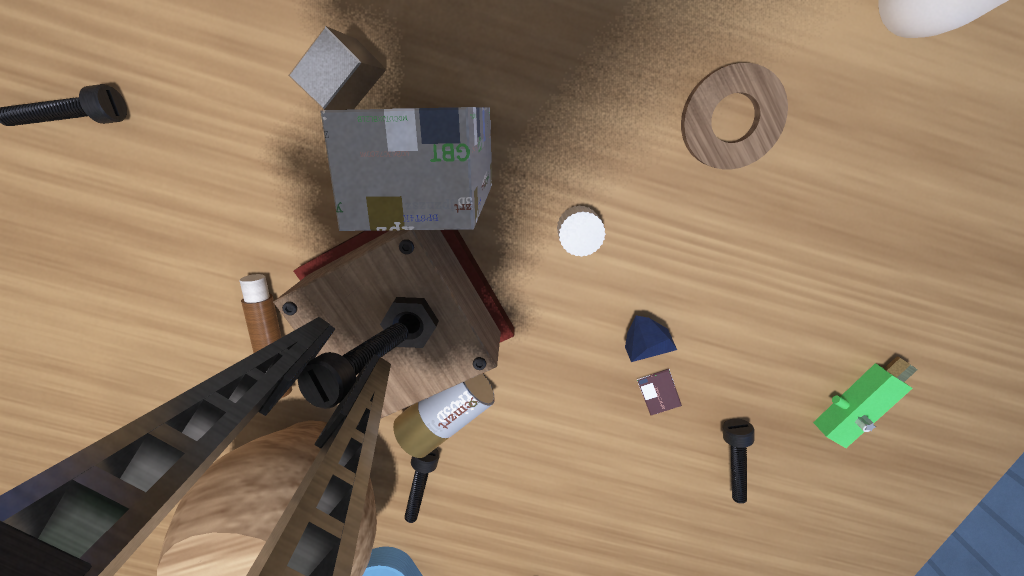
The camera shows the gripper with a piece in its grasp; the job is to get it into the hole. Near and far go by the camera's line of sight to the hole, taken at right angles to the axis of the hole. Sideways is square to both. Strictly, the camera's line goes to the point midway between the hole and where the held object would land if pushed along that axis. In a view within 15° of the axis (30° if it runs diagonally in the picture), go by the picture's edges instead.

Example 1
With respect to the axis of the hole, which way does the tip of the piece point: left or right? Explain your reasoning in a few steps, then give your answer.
Tip at (399, 331)
50 mm back along its center line: (320, 384)
If it were straight, that would be at (356, 409)
The difference has a component of 44.0 px left
At about 3.49 px/mm, that's 44.0 / 3.49 = 12.6 mm
Its rear end leans asin(12.6 / 50) = 15° that way, so its tip points right
Final answer: Right

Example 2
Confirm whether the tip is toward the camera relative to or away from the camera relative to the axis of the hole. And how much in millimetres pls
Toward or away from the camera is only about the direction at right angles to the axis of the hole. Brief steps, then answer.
Tip at (399, 331), hole at (408, 325)
Gap along the axis ≈ 3.9 mm
Pushed straight in, it lands at (402, 327)
Its miss has a component of 4.2 px away from the camera
Scale that way ≈ 2.19 px/mm
Offset = 4.2 / 2.19 = 1.9 mm
Final answer: Away, 1.9 mm
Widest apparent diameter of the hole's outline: 22 px
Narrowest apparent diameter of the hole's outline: 19 px
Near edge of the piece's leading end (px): (403, 324)
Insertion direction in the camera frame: [0.03, -0.36, 0.93]
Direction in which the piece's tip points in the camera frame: [0.24, -0.22, 0.95]
